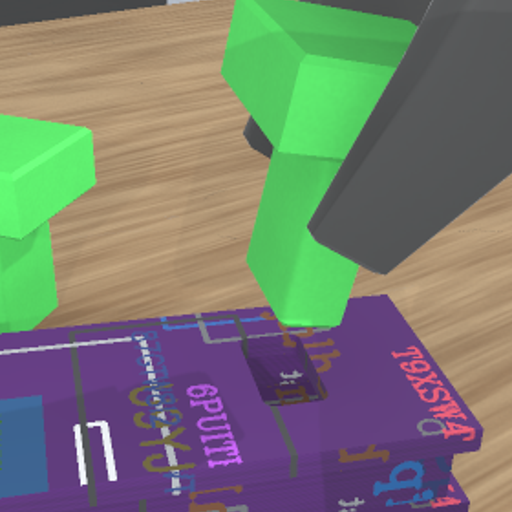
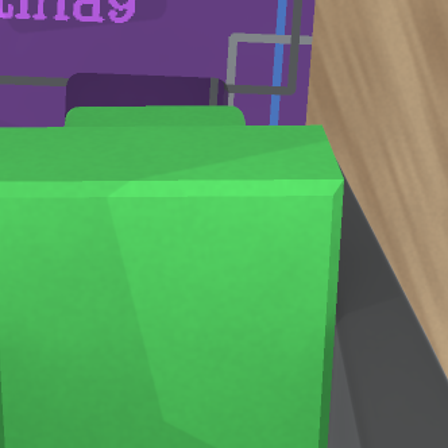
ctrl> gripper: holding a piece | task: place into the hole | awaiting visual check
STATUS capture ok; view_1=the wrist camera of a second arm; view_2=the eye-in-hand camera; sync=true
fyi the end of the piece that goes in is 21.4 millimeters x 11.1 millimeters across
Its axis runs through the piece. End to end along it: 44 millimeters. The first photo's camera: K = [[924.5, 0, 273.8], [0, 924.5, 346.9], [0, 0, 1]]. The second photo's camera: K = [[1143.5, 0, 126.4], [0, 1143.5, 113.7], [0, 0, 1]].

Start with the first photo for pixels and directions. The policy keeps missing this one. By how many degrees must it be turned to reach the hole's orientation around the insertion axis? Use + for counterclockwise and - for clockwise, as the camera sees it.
-4°
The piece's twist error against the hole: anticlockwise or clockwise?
The twist error is anticlockwise.
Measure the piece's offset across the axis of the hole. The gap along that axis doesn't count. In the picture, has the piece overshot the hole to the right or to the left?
It has overshot to the right.
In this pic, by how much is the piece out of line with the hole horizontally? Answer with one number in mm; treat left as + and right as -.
-0.8 mm
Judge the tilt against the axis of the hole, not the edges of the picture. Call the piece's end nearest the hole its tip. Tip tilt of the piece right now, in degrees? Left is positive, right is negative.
+12°
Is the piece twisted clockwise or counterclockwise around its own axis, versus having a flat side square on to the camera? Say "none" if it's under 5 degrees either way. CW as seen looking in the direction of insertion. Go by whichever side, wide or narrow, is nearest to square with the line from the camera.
Counterclockwise
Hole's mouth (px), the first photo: (282, 367)
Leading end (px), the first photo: (289, 295)
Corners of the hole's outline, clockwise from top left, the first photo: (237, 339), (297, 332), (331, 399), (265, 407)
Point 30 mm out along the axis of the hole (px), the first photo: (288, 211)
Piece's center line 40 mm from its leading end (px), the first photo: (355, 64)
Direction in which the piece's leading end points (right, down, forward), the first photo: [-0.23, 0.82, 0.53]
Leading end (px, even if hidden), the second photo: (154, 145)
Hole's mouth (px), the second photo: (146, 117)
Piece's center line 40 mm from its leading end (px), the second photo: (160, 318)
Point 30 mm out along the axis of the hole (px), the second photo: (165, 166)
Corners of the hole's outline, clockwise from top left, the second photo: (66, 71), (229, 78), (224, 161), (63, 156)
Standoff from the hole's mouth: 14.5 mm
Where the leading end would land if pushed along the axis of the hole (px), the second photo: (146, 123)
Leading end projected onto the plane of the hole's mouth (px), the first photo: (286, 367)
